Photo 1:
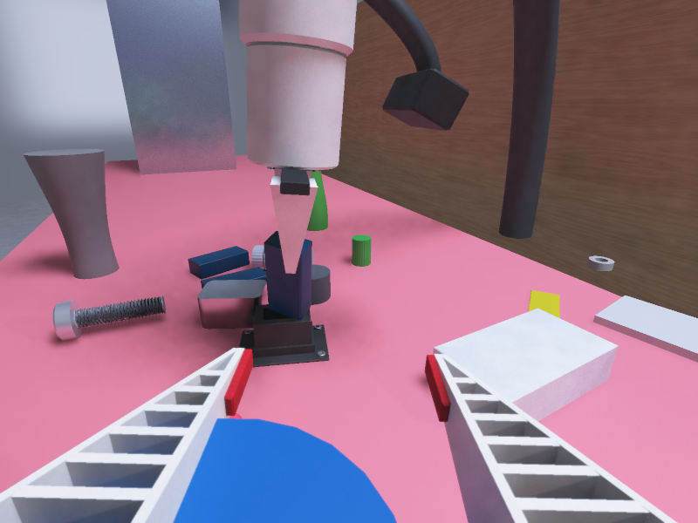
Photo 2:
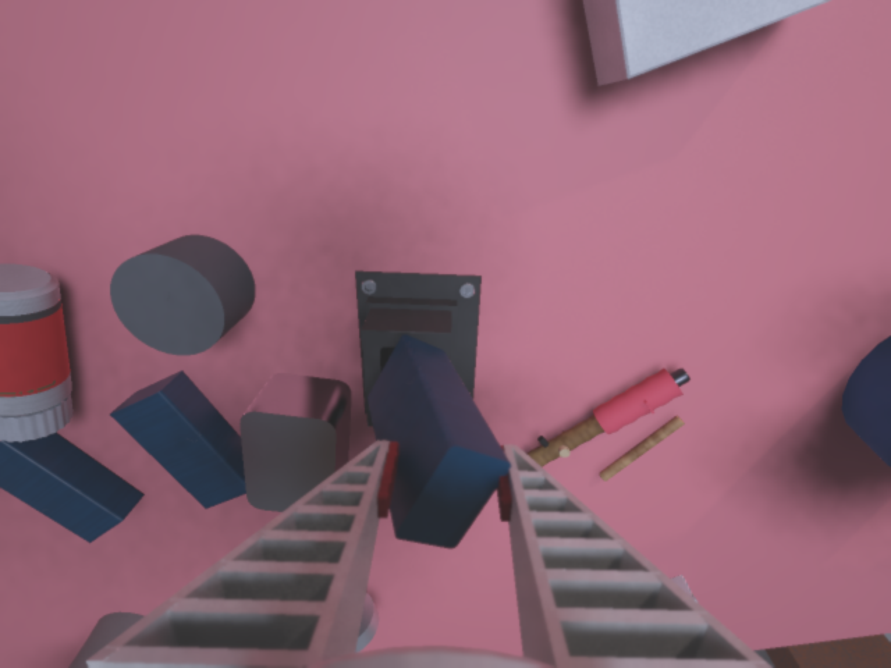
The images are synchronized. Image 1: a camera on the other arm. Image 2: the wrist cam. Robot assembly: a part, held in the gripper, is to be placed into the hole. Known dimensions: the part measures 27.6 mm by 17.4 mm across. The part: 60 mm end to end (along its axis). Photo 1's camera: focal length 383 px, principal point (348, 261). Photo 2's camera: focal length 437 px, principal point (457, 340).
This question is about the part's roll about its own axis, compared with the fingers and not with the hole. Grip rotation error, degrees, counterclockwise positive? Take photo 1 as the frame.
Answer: -29°
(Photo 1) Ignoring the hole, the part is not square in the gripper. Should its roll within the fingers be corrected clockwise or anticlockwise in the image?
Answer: Anticlockwise
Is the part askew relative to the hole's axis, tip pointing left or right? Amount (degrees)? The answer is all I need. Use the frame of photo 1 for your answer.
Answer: left, 1°
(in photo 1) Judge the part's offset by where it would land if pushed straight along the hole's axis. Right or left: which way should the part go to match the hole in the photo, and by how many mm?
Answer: Left, 5.7 mm
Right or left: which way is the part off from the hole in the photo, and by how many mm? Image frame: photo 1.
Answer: Right, 5.7 mm
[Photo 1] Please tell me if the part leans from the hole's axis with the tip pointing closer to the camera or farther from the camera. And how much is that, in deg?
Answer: farther, 17°
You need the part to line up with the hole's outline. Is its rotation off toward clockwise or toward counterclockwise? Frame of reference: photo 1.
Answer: It's off toward clockwise.
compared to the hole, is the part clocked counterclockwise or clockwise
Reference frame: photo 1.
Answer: clockwise
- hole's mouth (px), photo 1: (282, 312)
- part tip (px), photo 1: (289, 307)
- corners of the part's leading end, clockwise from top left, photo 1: (279, 294), (311, 305), (301, 320), (267, 308)
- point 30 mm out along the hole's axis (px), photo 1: (279, 276)
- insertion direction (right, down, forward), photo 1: [0.00, 0.93, 0.37]
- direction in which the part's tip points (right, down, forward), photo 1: [-0.08, 0.79, 0.61]
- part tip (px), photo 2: (406, 375)
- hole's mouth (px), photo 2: (406, 382)
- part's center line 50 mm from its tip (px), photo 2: (443, 472)
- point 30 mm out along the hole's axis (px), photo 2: (396, 436)
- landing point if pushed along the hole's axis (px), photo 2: (407, 369)
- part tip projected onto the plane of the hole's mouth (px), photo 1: (290, 312)
